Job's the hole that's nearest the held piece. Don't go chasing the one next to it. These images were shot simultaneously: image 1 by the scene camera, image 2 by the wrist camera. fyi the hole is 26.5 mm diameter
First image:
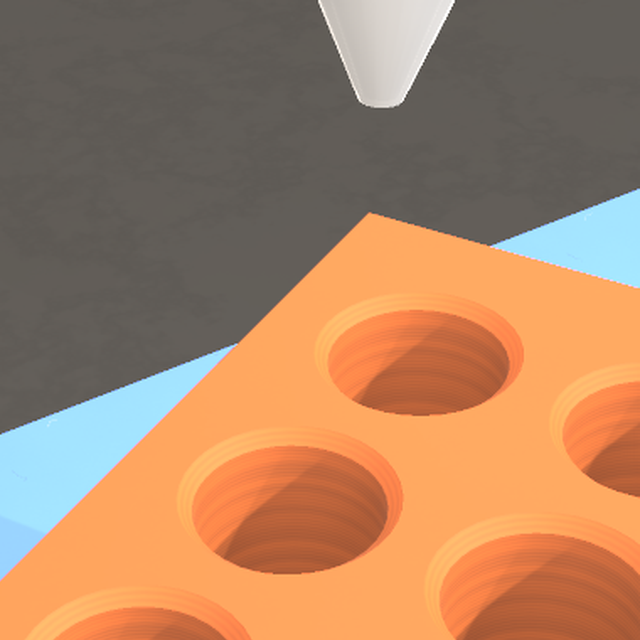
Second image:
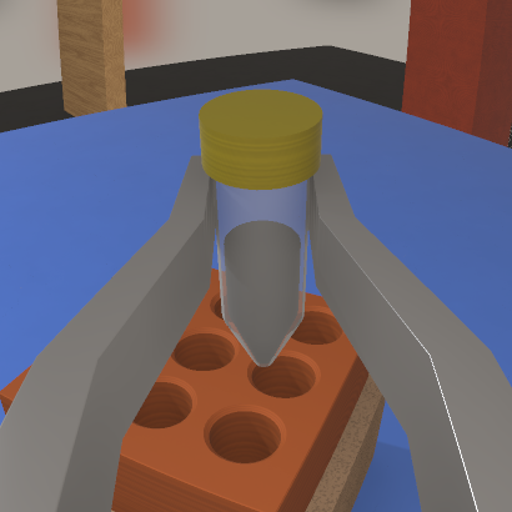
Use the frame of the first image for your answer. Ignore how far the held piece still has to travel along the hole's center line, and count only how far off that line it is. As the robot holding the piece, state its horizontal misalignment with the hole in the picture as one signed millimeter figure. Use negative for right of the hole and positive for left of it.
+5.7 mm
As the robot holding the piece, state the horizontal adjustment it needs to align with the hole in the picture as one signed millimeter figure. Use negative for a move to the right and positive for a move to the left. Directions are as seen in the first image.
-5.7 mm
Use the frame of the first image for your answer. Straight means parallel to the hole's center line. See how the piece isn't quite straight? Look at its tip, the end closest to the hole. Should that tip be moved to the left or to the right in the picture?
Right
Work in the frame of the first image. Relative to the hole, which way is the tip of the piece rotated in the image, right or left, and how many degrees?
Left, 2 degrees
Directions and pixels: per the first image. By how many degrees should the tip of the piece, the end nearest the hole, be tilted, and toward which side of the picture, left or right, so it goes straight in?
2° to the right
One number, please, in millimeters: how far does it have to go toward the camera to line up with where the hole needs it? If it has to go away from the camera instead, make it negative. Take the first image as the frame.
+4.7 mm
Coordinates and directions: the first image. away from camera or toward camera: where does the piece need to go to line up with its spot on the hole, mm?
toward camera, 4.7 mm
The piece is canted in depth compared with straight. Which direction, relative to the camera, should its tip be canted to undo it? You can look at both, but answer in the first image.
Away from the camera
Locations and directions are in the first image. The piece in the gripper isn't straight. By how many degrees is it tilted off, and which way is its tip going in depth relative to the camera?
7°, tip toward the camera
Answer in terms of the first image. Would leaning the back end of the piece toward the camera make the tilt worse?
No
